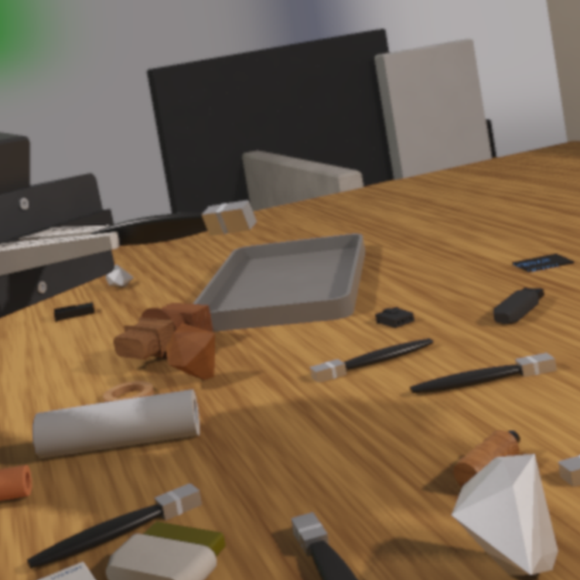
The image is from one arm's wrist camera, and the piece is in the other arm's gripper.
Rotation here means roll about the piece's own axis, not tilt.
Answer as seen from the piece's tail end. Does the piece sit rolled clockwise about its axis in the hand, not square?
yes

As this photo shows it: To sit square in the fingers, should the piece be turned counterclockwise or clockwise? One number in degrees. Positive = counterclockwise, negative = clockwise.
-17

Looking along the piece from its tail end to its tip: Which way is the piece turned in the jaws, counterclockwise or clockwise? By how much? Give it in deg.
17 degrees clockwise
